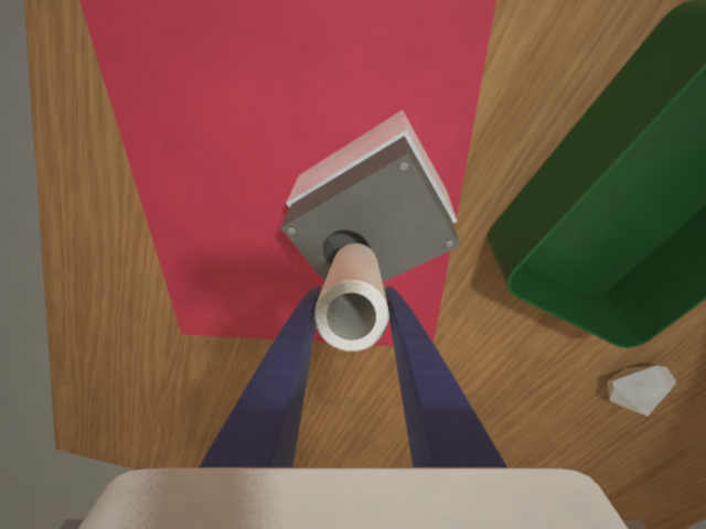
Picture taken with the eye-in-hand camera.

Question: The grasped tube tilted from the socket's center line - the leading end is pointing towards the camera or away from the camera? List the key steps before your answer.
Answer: Leading end at x=355, y=265
50 mm back along its center line: x=354, y=282
If it were straight, that would be at x=350, y=315
The difference has a component of 28.3 px towards the camera
At about 1.43 px/mm, that's 28.3 / 1.43 = 19.8 mm
Its tail end leans asin(19.8 / 50) = 23° that way, so its leading end points away from the camera
So: away
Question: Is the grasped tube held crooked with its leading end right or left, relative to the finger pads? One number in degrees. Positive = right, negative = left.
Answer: 1
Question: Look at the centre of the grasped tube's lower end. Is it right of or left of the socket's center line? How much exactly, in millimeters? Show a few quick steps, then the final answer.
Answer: Leading end at x=355, y=265, socket at x=345, y=251
Gap along the axis ≈ 15.1 mm
Pushed straight in, it lands at x=356, y=253
Its miss has a component of 11.3 px right
Scale that way ≈ 1.44 px/mm
Offset = 11.3 / 1.44 = 7.8 mm
So: 7.8 mm right
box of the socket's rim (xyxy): [322, 231, 368, 270]
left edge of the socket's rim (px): x=322, y=249
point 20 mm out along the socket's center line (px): x=343, y=268
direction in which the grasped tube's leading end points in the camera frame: [0.02, -0.18, 0.98]
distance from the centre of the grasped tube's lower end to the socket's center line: 7.8 mm
